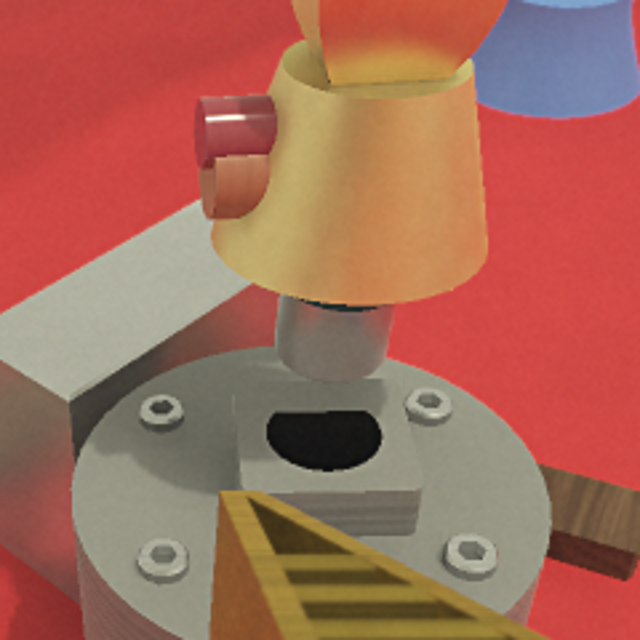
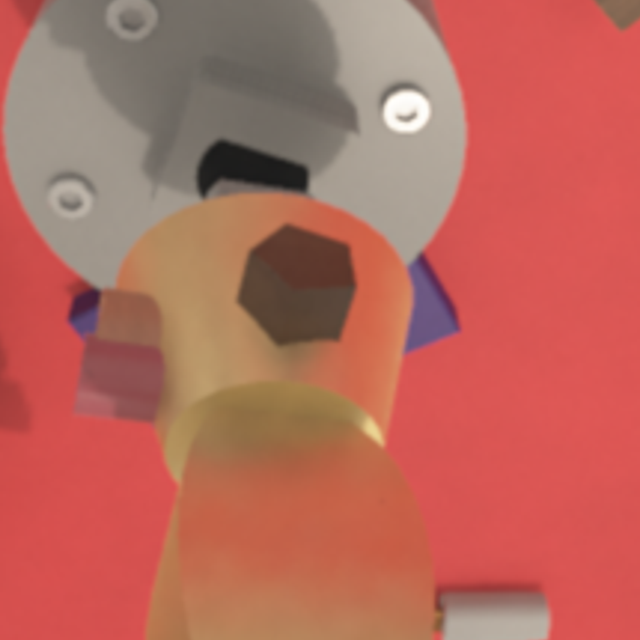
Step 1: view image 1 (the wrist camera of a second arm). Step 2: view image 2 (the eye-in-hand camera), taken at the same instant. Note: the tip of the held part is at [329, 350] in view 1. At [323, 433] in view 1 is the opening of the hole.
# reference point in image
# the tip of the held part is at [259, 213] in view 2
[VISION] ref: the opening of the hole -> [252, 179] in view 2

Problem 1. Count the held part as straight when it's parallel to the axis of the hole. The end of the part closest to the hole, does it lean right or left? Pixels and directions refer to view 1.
It leans left.
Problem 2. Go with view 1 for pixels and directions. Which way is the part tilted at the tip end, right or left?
Left
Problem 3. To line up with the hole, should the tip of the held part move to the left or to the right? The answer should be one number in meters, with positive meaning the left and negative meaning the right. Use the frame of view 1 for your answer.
-0.0003
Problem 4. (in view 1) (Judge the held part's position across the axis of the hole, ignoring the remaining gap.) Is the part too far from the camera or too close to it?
Too far from the camera, by 2.8 mm.
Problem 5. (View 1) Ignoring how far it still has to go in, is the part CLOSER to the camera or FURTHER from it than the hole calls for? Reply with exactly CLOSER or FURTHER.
FURTHER
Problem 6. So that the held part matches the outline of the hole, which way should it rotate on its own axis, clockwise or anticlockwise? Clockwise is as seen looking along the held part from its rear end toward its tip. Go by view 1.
Clockwise
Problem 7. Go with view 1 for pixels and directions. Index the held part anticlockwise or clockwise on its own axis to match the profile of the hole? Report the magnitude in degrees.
Clockwise, 8 degrees
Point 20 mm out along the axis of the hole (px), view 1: [334, 310]
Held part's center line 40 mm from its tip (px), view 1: [378, 50]
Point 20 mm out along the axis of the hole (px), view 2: [248, 270]
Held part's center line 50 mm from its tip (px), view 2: [280, 555]
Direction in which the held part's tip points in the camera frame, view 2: [-0.06, -0.50, 0.86]
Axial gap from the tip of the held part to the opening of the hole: 0.0117 m
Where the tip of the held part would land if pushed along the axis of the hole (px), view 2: [261, 163]
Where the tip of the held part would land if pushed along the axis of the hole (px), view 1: [322, 419]
